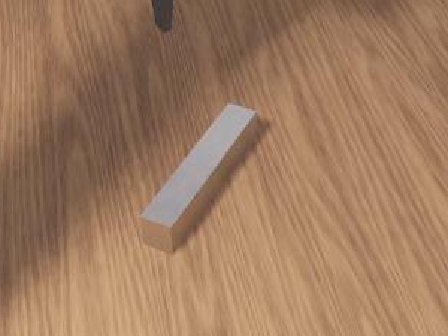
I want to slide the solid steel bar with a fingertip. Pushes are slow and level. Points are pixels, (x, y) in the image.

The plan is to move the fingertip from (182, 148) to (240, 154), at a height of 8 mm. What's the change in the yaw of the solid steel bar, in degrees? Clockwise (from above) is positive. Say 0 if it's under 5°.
25
